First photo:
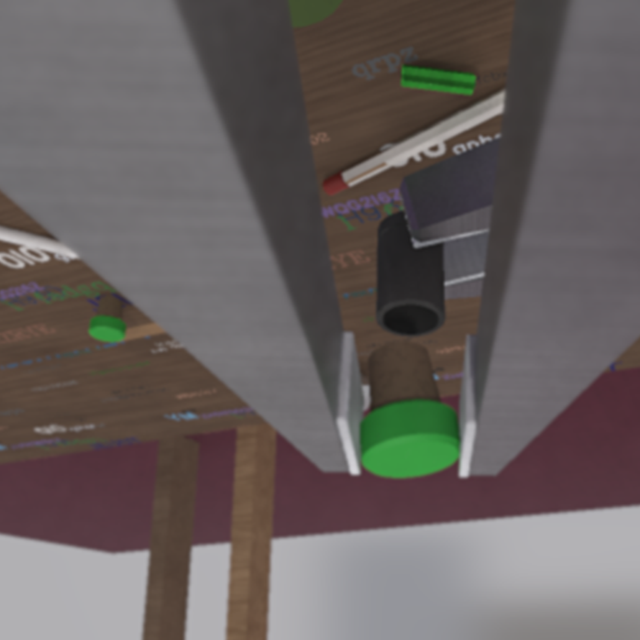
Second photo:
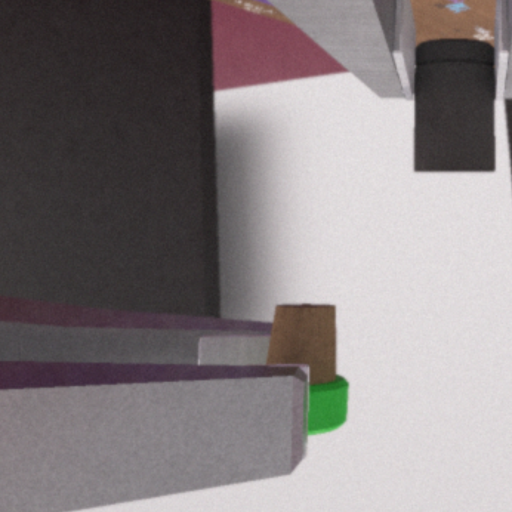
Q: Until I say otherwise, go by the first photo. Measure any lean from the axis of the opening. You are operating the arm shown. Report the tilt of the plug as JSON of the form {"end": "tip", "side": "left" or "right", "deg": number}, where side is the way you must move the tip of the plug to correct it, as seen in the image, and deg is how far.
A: {"end": "tip", "side": "right", "deg": 7}

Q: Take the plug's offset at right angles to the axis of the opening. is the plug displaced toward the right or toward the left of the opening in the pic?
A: toward the left

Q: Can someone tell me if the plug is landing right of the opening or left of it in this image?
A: It's landing left of it.

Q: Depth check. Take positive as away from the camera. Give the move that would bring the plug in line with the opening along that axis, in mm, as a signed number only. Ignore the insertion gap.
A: +31.9

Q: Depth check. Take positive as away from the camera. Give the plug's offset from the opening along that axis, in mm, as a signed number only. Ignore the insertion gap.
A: -31.9
